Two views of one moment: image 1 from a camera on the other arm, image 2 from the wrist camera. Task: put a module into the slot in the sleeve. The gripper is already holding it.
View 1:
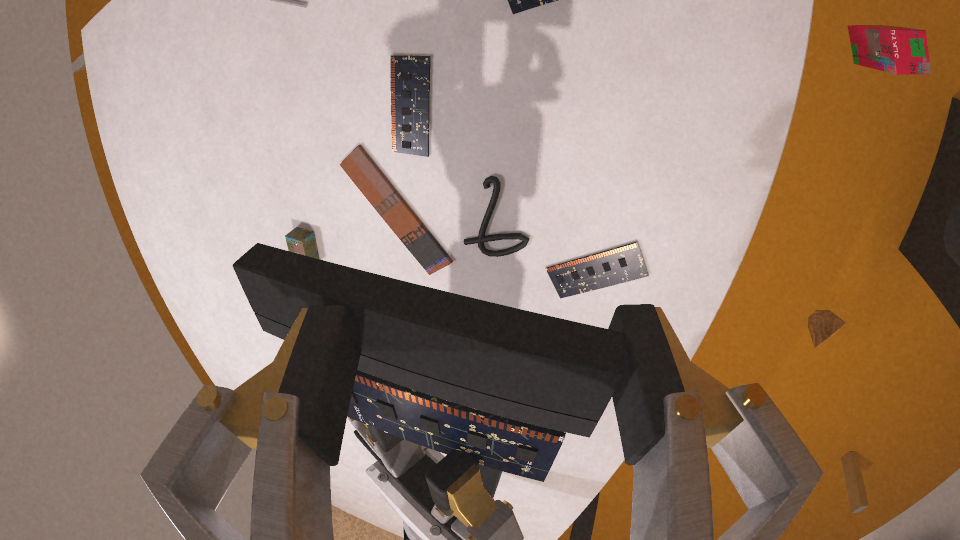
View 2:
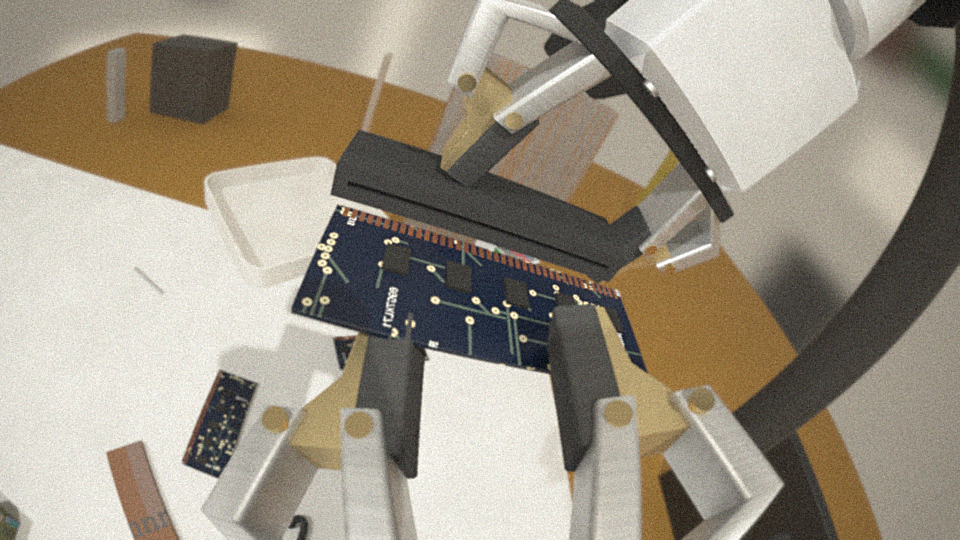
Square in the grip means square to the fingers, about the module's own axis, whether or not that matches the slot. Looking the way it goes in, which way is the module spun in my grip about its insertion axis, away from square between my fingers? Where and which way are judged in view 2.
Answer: Clockwise
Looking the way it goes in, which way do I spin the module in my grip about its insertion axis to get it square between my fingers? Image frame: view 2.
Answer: Counterclockwise
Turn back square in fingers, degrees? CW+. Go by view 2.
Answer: -25.0°
